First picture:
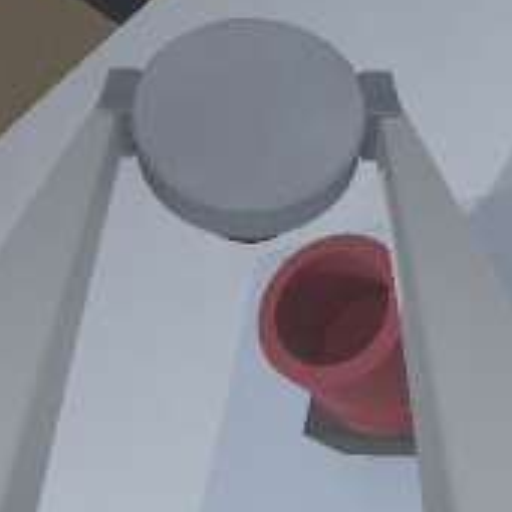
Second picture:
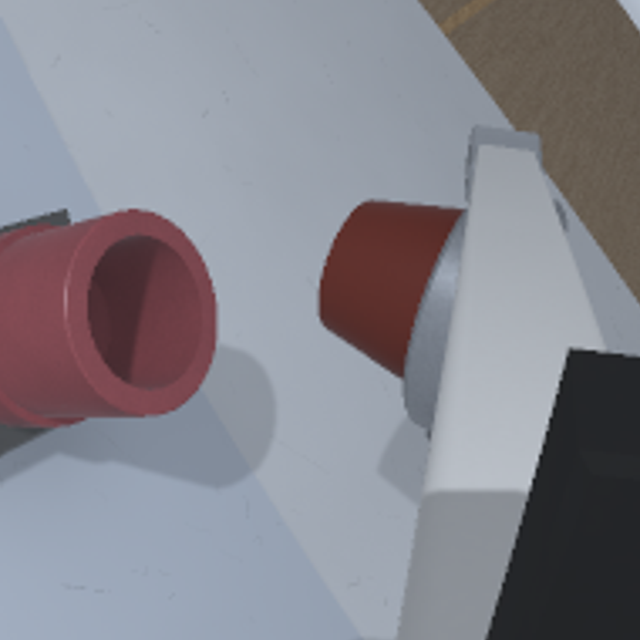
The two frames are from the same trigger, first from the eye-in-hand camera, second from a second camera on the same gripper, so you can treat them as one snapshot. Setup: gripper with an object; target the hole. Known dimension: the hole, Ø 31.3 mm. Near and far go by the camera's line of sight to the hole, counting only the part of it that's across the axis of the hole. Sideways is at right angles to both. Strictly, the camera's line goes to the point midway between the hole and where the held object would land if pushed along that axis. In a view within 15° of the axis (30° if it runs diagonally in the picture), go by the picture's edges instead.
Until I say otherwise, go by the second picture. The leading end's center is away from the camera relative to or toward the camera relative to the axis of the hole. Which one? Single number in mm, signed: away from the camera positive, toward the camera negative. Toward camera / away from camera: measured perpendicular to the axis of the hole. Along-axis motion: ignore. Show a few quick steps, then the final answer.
The second picture: leading end at (353, 265), hole at (147, 311)
The first picture: leading end at (248, 192), hole at (330, 307)
Let g be the gap along the axis, d the offset away from the second picture's camera, and s the offset downward in the second picture
s ≈ -2.8 mm
In the second picture it looks 36.8 mm out along the axis: 0.67 g + 0.74 d + 0.01 s = 36.8
In the first picture it looks -6.6 mm across the axis (down is positive): -0.9 d - 0.44 s = -6.6
Solving: g = 45.4 mm, d = 8.7 mm
Final answer: +8.7
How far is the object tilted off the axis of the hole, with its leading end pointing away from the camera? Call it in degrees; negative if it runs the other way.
-10
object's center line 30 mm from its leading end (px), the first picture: (248, 110)
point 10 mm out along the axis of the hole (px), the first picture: (314, 293)
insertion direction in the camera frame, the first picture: [0.52, 0.58, 0.62]
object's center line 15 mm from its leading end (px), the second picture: (429, 293)
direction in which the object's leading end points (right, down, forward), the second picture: [-0.90, -0.31, 0.32]
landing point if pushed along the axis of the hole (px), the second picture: (176, 293)
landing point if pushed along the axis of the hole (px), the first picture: (332, 274)
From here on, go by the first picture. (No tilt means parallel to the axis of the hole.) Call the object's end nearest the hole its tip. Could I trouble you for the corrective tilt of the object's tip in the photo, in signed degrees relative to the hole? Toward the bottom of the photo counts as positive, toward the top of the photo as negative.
-20°
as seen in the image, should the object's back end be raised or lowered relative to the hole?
it should be lowered.
